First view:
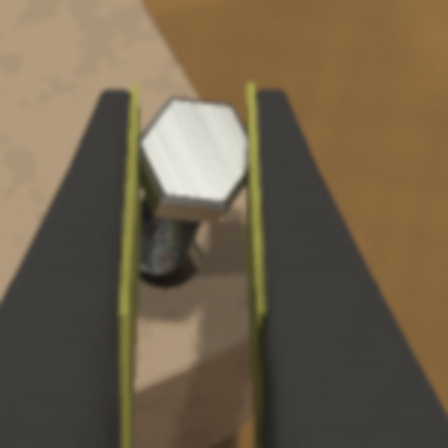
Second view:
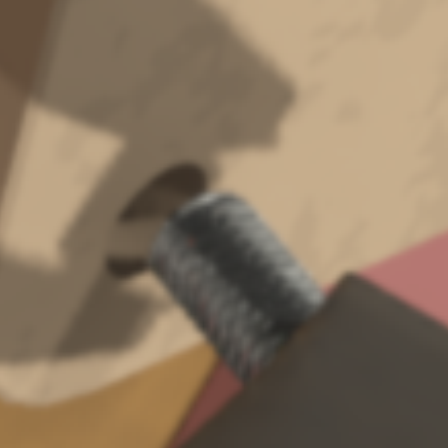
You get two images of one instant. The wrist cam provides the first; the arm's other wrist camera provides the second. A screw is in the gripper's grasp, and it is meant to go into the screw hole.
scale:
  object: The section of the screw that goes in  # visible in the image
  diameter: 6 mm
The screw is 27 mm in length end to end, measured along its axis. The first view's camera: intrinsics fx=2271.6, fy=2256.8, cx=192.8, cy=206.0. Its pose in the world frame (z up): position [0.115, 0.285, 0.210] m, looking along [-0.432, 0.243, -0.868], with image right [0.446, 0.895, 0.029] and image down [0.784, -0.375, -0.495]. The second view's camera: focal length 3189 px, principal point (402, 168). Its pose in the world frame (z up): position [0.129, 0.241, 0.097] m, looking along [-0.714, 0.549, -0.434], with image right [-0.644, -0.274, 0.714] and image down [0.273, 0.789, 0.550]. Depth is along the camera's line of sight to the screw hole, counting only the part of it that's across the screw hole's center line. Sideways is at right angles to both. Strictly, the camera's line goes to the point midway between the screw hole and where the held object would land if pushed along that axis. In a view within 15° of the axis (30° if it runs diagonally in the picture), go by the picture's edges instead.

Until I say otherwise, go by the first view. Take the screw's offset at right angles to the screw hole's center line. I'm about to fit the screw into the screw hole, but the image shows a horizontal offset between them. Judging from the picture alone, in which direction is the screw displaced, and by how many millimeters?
Left, 1 mm.
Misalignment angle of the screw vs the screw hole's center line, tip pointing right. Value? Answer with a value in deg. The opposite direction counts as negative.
-7
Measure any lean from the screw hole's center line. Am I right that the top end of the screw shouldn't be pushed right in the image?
Yes
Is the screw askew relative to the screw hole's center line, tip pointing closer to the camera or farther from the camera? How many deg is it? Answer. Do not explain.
12° farther
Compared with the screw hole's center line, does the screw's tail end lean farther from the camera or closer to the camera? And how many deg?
12° closer
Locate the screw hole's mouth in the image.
(164, 256)
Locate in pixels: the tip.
(156, 244)
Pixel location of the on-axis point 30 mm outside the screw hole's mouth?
(171, 85)
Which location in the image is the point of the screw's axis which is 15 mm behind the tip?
(178, 195)
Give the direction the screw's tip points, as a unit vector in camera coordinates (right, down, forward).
[-0.14, 0.30, 0.94]
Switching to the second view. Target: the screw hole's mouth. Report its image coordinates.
(156, 221)
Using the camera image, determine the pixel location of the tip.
(198, 235)
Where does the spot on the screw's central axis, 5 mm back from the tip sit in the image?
(251, 299)
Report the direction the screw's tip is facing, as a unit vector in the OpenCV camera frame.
[-0.54, -0.61, 0.58]
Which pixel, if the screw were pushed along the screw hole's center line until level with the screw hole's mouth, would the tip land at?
(164, 207)
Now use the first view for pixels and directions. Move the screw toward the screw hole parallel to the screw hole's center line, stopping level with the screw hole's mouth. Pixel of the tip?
(156, 256)
